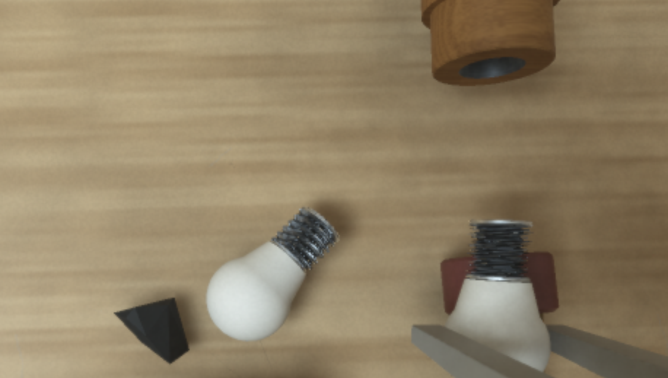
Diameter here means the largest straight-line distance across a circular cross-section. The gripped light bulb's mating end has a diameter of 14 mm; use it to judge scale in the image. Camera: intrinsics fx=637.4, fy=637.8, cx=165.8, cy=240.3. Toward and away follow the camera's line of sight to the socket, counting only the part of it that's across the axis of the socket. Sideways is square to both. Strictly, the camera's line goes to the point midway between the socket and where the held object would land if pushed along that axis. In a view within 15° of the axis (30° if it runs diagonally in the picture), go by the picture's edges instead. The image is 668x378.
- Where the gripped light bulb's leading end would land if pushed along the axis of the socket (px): [493, 66]
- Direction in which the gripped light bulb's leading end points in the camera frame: [0.05, -1.00, 0.01]
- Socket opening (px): [491, 68]
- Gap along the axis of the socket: 37 mm
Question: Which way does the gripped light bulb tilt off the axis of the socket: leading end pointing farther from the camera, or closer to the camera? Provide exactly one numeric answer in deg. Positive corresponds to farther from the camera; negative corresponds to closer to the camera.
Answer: -3
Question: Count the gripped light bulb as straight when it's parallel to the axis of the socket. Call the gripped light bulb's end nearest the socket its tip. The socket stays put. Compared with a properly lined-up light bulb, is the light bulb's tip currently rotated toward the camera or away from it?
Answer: The tip is rotated 3° toward the camera.
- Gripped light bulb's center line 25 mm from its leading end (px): [495, 327]
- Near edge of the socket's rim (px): [491, 58]
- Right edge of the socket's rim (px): [525, 63]
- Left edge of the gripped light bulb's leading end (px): [468, 220]
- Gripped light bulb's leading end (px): [500, 221]
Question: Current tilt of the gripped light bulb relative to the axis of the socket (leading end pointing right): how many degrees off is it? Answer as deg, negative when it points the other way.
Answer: 5
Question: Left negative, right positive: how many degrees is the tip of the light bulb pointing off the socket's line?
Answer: 5°
